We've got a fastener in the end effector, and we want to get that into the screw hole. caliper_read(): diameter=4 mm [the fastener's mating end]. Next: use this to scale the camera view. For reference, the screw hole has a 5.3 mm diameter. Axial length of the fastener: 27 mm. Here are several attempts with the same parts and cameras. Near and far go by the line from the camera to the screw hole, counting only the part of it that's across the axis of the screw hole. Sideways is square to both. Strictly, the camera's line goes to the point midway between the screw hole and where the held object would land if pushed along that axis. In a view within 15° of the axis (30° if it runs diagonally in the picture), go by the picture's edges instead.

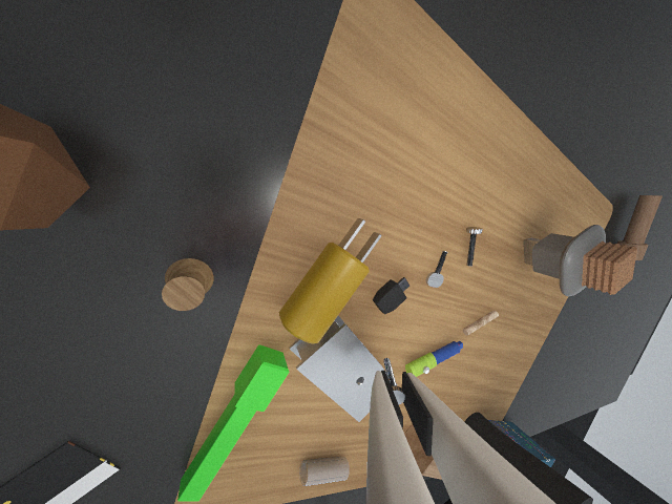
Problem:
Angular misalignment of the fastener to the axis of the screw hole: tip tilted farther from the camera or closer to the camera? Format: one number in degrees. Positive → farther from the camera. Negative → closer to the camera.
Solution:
14
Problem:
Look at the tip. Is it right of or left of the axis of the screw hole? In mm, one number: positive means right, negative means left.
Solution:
20
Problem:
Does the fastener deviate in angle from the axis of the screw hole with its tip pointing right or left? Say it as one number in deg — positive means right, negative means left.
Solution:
20

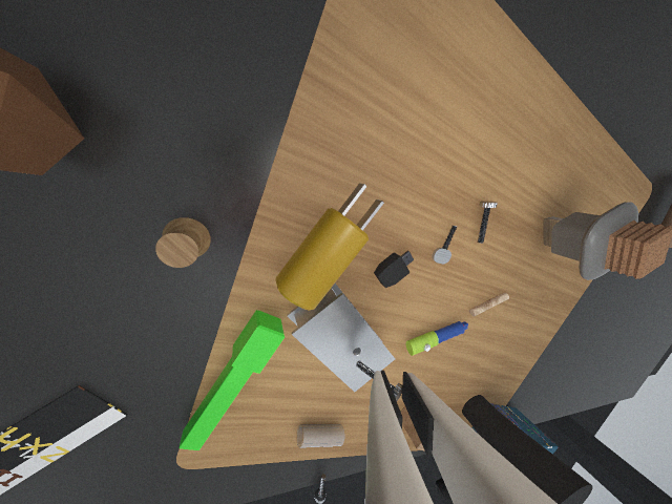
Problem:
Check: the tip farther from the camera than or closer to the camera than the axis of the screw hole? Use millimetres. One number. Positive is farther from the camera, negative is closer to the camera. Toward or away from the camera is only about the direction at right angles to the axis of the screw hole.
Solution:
2
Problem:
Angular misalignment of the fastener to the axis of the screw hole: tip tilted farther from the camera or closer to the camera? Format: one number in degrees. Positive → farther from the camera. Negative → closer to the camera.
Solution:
-19
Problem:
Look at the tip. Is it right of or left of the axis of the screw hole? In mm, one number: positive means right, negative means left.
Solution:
-3
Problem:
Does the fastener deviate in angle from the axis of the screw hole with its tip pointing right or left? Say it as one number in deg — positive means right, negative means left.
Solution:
-24

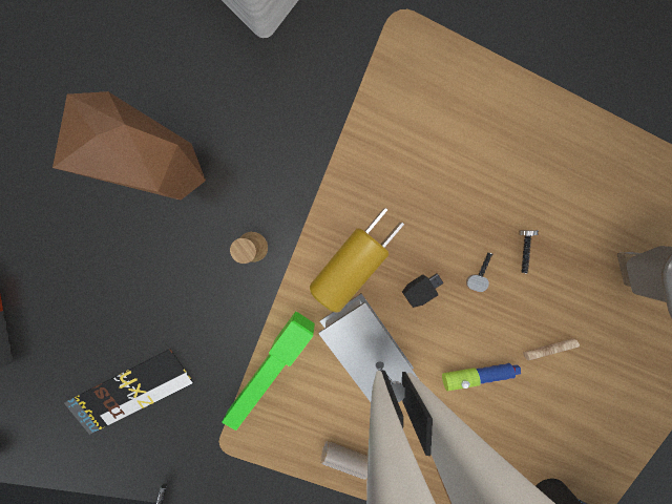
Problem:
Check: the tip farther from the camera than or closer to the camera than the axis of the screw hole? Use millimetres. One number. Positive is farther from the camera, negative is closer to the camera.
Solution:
2
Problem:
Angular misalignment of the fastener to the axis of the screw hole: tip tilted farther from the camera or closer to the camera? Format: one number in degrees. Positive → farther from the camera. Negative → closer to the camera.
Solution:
12
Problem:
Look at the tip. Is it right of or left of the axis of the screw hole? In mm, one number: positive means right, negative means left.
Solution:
-1
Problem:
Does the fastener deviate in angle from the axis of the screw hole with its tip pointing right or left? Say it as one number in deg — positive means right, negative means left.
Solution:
-9

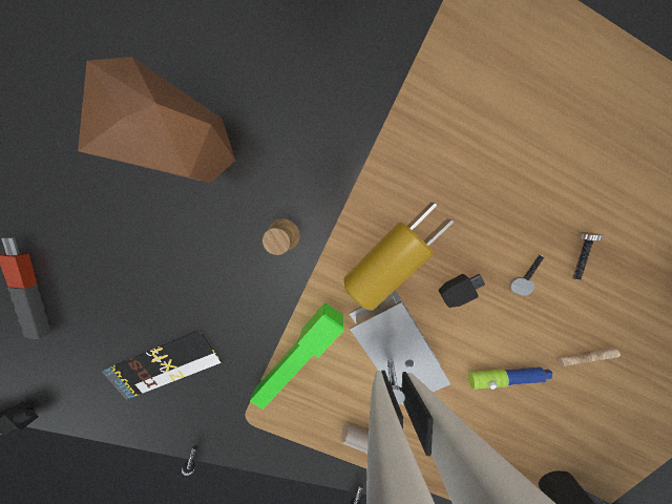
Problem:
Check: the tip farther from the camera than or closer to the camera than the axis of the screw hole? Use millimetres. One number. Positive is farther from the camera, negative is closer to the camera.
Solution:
-5
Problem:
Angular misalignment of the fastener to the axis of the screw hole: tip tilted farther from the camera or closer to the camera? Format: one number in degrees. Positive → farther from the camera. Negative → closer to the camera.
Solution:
4
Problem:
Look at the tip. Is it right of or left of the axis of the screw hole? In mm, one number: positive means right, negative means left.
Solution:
-11
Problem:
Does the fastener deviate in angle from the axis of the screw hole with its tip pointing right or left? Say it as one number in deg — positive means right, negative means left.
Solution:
4

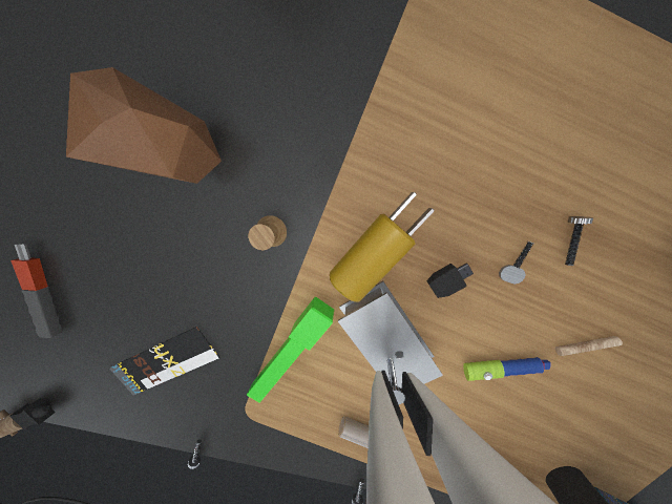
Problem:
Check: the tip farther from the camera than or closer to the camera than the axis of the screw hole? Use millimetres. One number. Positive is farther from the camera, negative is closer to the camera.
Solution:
1
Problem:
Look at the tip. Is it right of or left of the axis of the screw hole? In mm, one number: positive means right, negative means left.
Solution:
-6
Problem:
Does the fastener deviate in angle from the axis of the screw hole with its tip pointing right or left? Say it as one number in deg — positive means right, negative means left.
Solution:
3

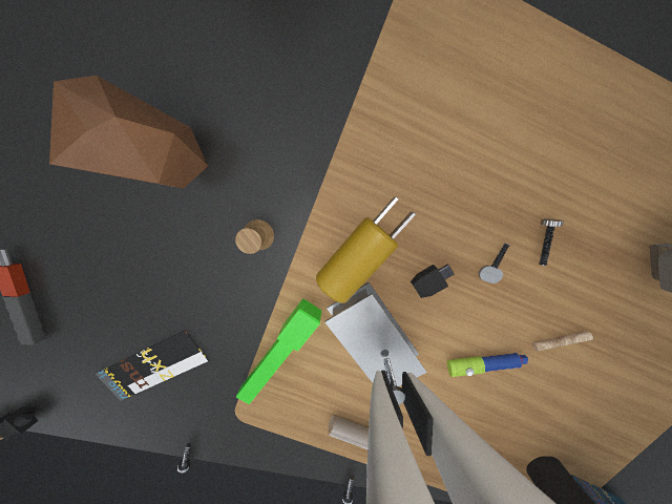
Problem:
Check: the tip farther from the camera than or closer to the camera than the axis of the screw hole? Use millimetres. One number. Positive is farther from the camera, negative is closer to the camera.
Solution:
0
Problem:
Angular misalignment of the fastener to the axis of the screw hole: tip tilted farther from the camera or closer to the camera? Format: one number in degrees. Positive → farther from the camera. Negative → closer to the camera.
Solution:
0
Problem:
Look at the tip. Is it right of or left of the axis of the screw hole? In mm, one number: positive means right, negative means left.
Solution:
0
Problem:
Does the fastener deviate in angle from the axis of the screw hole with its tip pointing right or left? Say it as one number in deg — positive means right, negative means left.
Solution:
0

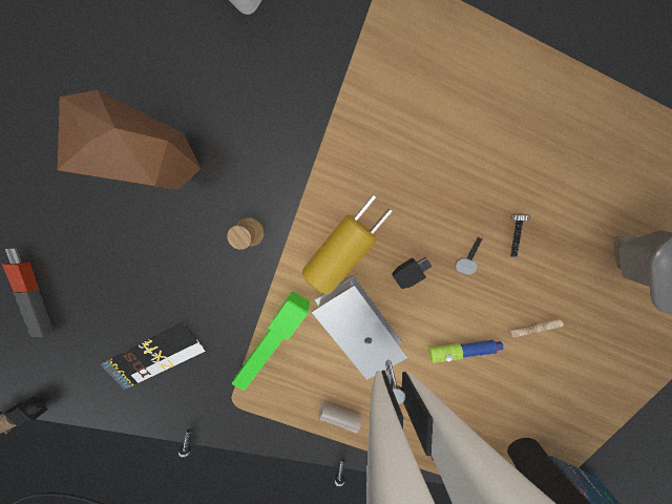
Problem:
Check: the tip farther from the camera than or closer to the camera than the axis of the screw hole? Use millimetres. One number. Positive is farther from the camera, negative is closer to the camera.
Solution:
4
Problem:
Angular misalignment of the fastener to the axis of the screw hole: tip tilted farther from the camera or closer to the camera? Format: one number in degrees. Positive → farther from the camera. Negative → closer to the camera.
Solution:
5
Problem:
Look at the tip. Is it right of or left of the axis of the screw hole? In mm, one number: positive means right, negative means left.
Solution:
10
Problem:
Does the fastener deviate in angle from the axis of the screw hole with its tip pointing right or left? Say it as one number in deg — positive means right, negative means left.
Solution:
1

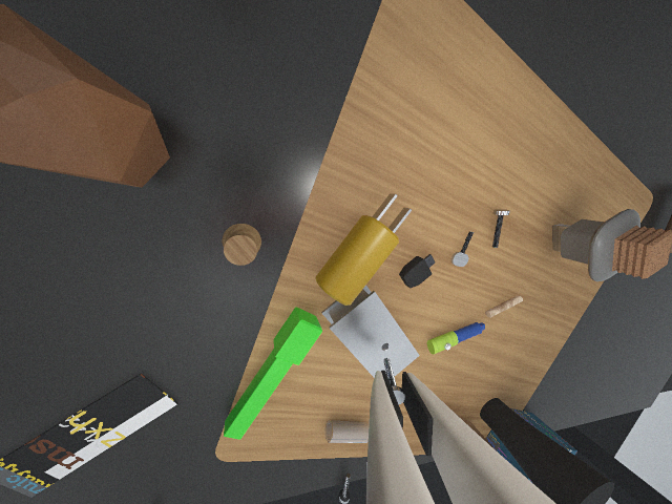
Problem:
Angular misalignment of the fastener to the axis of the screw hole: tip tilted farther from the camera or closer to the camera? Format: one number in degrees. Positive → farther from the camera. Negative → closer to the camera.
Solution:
12
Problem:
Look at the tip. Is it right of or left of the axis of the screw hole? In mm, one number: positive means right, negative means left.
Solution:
-4
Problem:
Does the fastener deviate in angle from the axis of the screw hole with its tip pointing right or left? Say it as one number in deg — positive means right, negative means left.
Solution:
16
